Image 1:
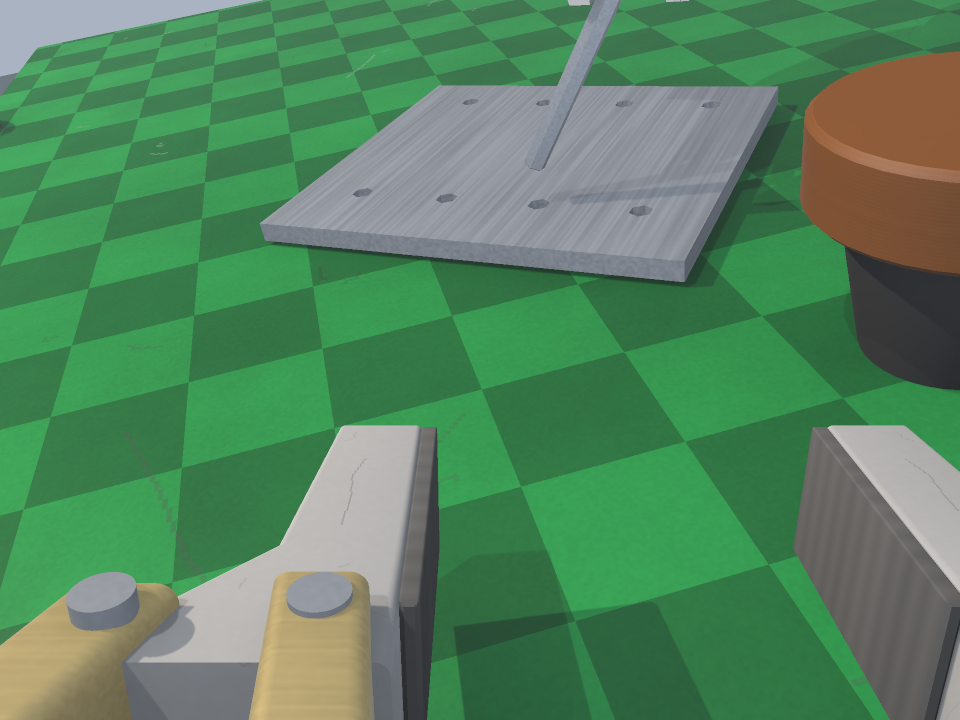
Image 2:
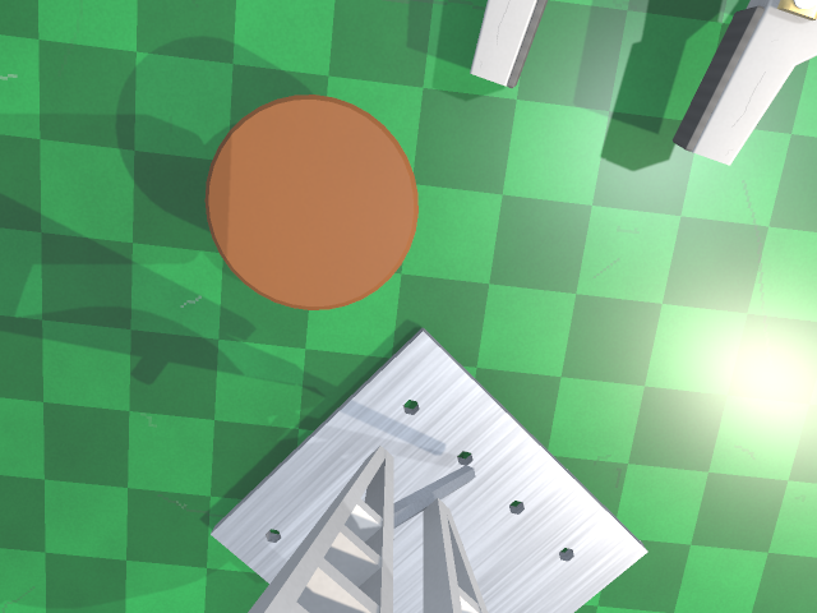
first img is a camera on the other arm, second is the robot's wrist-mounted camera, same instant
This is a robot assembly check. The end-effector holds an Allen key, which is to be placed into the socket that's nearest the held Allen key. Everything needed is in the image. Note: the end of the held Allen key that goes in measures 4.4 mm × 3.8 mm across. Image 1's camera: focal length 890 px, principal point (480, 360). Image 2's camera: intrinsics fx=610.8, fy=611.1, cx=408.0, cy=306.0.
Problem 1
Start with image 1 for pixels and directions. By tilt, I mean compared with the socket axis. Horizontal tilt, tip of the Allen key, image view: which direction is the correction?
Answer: Right
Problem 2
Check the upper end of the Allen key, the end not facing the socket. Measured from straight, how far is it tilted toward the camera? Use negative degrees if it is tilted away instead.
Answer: 8°
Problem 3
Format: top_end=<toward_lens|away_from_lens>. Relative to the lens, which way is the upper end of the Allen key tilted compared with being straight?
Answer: top_end=toward_lens
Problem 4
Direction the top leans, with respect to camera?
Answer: Toward the camera.
